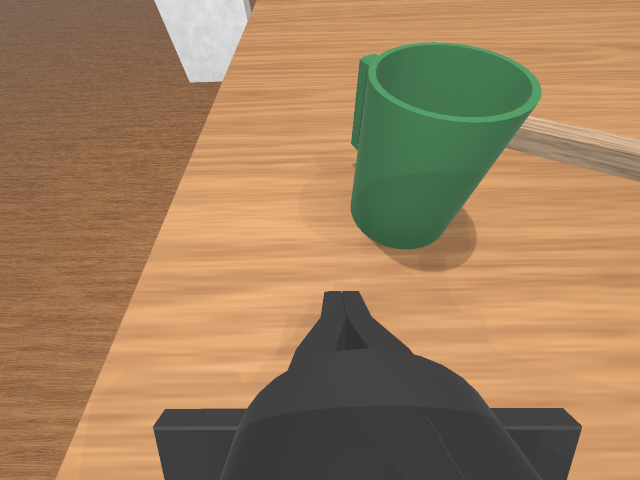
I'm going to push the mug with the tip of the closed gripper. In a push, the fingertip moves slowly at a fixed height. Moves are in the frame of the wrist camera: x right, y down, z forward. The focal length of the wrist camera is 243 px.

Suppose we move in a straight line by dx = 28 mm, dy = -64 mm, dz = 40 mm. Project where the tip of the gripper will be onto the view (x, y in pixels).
[375, 206]

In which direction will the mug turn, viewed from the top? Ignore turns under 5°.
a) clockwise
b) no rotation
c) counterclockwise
a
